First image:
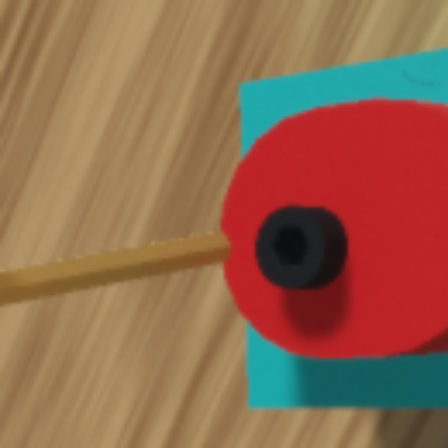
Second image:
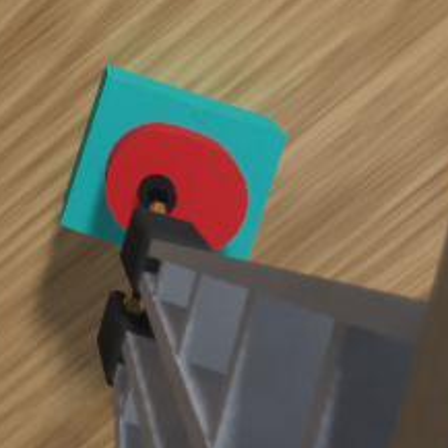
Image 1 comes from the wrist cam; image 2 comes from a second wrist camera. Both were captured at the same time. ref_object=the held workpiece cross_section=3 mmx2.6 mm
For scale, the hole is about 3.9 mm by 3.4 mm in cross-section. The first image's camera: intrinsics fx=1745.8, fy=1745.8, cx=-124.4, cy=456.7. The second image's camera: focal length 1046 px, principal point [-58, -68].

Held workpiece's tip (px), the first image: [219, 246]
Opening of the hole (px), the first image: [289, 247]
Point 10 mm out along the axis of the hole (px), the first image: [221, 246]
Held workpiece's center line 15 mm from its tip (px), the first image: [94, 270]
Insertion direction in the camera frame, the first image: [0.74, -0.07, 0.66]
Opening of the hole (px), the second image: [157, 197]
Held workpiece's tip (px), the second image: [158, 208]
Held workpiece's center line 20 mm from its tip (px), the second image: [148, 248]
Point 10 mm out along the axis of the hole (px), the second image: [160, 210]
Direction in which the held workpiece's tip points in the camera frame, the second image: [0.28, -0.09, 0.96]
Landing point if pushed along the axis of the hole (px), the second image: [155, 196]
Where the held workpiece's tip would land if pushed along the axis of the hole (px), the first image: [284, 247]
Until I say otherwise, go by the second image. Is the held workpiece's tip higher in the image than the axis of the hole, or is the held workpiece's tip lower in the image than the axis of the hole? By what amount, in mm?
0.1 mm higher
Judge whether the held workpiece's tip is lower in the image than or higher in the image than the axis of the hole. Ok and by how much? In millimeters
0.1 mm higher
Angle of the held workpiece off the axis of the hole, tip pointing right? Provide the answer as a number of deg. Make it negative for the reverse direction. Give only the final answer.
8
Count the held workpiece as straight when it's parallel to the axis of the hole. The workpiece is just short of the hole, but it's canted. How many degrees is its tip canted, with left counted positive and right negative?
-8°
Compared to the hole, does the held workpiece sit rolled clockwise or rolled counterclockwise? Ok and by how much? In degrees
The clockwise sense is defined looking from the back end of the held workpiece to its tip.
Unclear from this view: somewhere between 2 deg clockwise and 26 deg counterclockwise. A closer look or another angle would help.
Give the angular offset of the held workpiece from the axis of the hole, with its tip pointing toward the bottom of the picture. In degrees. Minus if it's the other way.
-5
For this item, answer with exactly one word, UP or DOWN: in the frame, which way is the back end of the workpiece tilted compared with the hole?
DOWN
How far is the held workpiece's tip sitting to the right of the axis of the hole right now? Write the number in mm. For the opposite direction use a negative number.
-0.5
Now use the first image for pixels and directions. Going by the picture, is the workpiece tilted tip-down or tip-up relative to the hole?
tip-up
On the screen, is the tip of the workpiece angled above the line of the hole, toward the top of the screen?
Yes
